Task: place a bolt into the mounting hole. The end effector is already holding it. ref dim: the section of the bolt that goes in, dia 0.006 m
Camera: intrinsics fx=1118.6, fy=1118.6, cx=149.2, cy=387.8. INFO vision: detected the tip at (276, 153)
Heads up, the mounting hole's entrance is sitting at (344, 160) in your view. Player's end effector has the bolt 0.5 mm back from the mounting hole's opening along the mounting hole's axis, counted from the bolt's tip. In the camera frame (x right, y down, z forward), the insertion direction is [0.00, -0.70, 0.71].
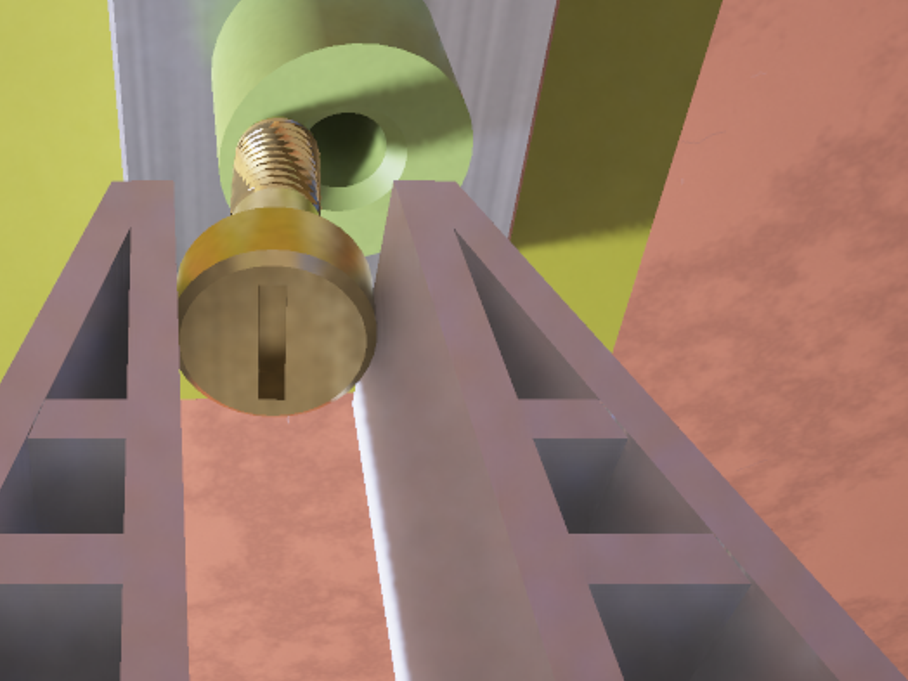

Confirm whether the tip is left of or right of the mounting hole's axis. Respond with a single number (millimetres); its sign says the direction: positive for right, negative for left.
-4.6
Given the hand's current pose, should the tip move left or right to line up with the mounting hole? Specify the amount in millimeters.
right, 4.6 mm
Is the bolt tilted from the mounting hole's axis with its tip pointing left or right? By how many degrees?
right, 4 deg
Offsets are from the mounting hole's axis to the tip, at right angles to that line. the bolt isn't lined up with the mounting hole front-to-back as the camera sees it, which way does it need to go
back, away from the camera
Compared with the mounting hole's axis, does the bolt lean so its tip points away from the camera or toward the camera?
away
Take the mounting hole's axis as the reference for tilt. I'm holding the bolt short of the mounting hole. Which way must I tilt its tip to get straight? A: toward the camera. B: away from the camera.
A
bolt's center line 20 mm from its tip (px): (272, 317)
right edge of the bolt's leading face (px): (318, 146)
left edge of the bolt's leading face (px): (236, 161)
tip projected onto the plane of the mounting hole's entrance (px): (276, 149)
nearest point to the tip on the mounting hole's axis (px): (345, 164)
